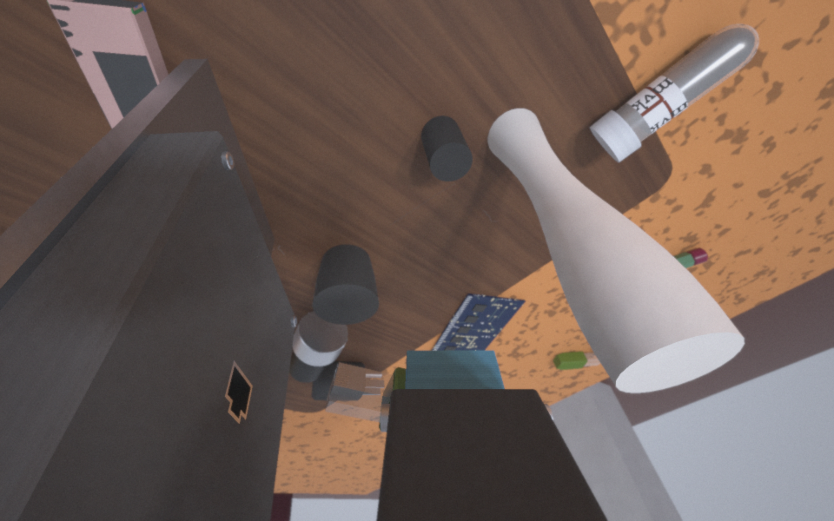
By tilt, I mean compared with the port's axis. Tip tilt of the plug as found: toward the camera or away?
As found, the tip is tilted 11° toward the camera.
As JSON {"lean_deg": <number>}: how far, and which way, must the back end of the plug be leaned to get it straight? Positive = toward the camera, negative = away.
{"lean_deg": 11}
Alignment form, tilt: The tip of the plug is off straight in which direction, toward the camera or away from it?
The tip is off straight by 11° toward the camera.
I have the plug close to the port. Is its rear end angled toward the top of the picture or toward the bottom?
Bottom
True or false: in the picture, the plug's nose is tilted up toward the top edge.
True
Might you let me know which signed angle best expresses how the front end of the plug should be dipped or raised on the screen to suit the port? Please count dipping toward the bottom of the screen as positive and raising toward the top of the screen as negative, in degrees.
+18°
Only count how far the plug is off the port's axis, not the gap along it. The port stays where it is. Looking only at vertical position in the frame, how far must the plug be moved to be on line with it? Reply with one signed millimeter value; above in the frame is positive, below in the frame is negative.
+2 mm
